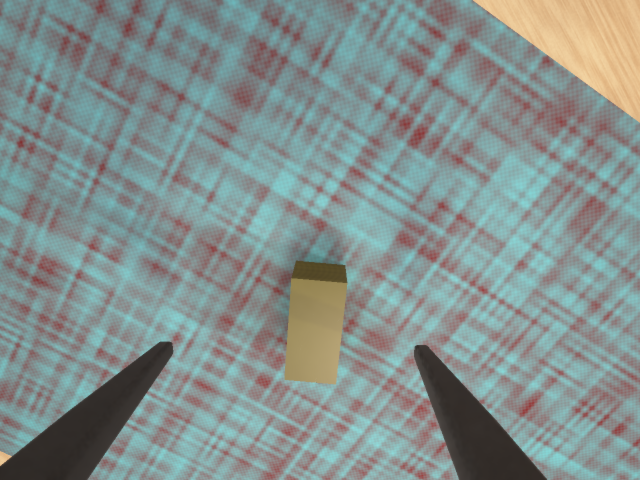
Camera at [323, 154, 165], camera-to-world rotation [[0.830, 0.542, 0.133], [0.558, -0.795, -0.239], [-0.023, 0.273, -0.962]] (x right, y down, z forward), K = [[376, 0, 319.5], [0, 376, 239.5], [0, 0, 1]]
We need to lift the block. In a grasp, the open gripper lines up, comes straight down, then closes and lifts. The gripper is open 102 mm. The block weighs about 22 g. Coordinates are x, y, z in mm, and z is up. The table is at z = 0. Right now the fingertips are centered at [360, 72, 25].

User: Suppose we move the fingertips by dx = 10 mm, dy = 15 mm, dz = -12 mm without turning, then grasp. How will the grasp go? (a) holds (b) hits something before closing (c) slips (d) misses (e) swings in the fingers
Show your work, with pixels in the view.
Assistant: Open fingertips: [217, 321] and [446, 324]
Their height above the table: 13 mm
Way in: clear.
The fingers overlap it by 9 mm from their tips.
Width at the pads: 22 mm
Once gripped, the pads press on it head-on.
Weight: about 22 g
Center of mass: [315, 321], 1 mm horizontally from the middle of where it's gripped
The pads can hold that.
Answer: a
